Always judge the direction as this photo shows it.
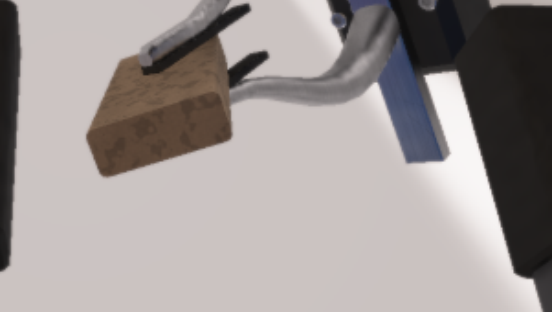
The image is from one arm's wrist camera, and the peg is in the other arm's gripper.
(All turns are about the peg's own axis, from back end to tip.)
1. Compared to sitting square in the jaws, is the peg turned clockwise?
Yes
